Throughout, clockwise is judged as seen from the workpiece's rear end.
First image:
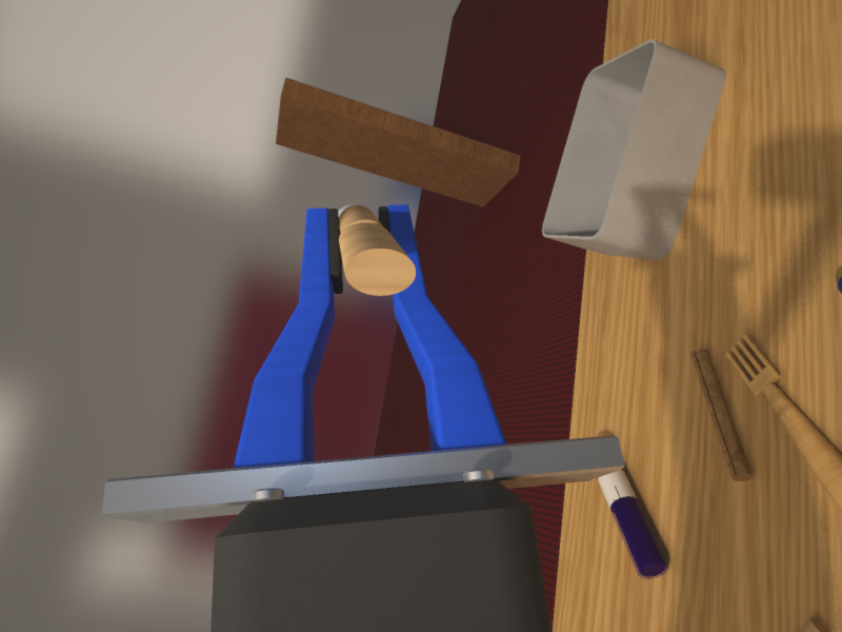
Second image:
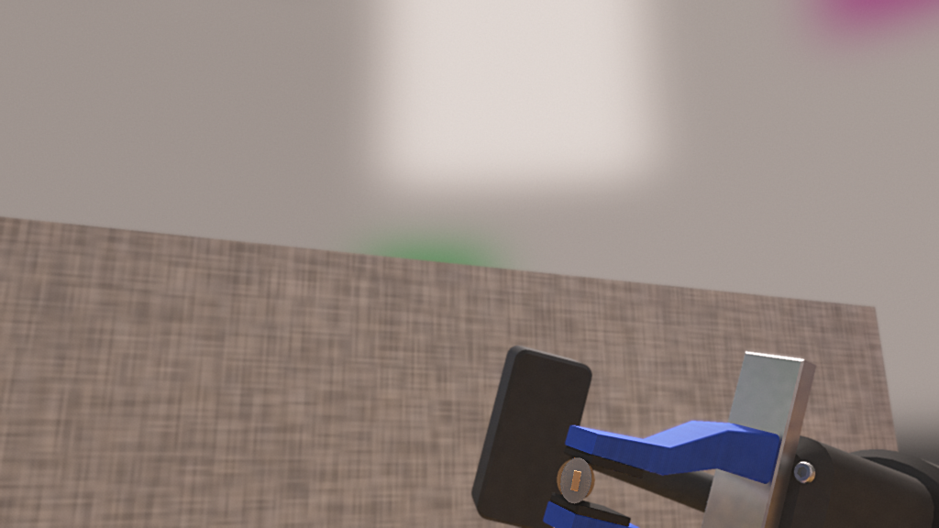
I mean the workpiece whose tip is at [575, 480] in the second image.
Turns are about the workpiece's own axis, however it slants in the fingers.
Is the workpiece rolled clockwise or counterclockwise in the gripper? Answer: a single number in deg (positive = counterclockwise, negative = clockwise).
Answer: -5
